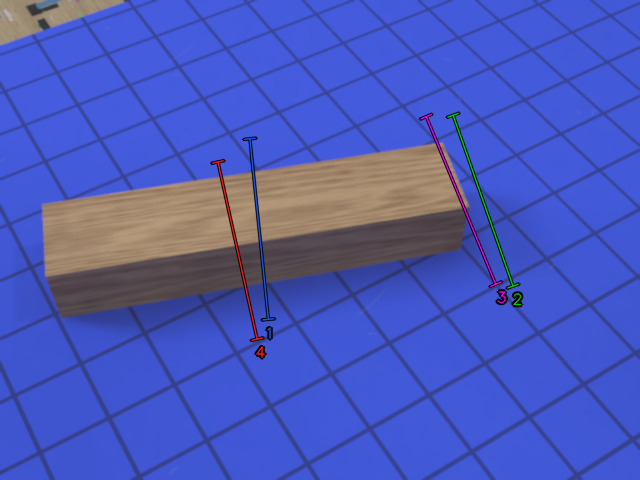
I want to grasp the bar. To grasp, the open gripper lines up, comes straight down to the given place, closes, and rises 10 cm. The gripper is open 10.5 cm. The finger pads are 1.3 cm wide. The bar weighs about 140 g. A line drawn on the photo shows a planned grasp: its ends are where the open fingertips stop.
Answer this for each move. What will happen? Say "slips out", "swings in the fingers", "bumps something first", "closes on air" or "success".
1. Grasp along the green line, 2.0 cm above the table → closes on air
